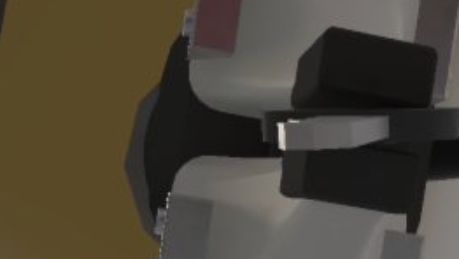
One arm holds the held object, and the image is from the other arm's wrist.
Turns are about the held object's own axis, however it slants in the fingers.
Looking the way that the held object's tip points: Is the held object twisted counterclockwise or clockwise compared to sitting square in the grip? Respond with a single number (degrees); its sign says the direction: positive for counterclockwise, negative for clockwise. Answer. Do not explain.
-10.3
